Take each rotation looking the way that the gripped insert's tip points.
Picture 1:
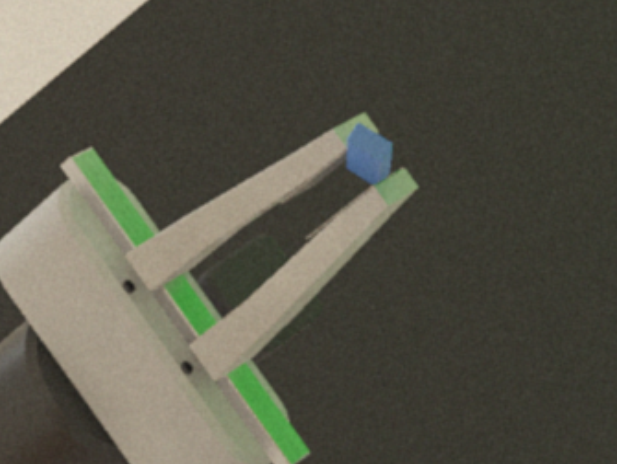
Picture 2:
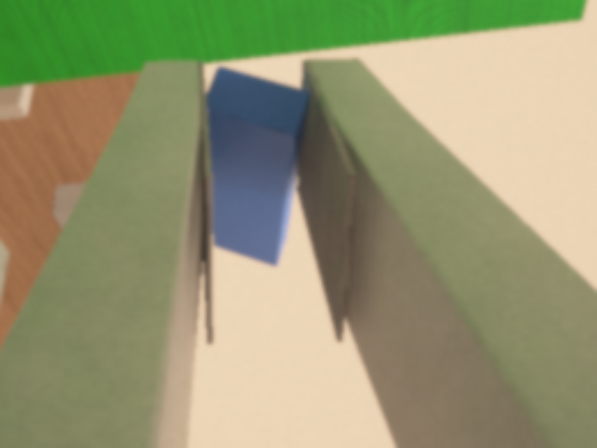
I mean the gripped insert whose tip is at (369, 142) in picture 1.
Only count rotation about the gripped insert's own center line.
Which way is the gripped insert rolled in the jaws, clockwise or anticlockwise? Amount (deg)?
21° clockwise
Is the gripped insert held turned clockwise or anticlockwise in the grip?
Clockwise
